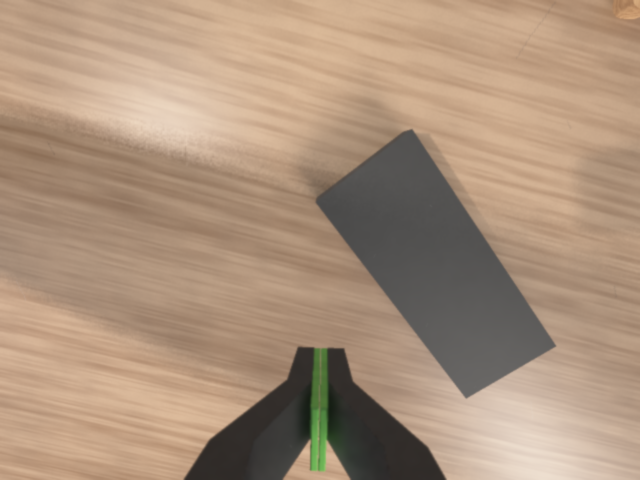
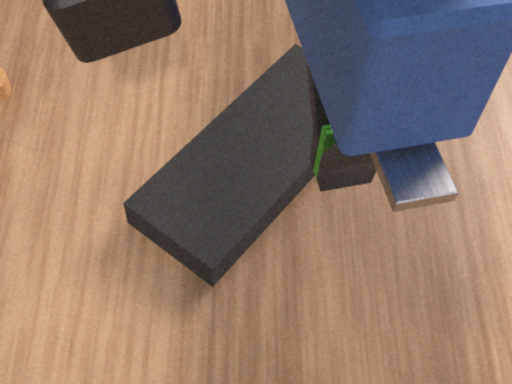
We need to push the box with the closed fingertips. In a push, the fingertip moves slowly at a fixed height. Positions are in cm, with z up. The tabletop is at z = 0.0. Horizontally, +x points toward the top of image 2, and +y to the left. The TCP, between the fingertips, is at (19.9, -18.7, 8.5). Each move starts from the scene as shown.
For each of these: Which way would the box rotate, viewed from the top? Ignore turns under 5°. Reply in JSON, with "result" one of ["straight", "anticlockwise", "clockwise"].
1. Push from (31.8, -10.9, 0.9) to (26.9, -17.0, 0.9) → {"result": "clockwise"}
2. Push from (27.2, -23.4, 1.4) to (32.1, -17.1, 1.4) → {"result": "anticlockwise"}
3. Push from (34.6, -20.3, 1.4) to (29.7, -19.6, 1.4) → {"result": "clockwise"}
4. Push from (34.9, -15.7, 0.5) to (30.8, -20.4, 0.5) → {"result": "clockwise"}
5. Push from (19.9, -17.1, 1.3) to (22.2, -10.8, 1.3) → {"result": "clockwise"}
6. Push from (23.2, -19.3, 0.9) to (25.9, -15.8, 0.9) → {"result": "straight"}
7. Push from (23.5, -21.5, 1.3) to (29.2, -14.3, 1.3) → {"result": "anticlockwise"}
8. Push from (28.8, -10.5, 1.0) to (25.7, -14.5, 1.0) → {"result": "anticlockwise"}
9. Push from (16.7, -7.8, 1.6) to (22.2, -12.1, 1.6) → {"result": "straight"}
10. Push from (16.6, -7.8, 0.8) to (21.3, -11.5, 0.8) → {"result": "straight"}
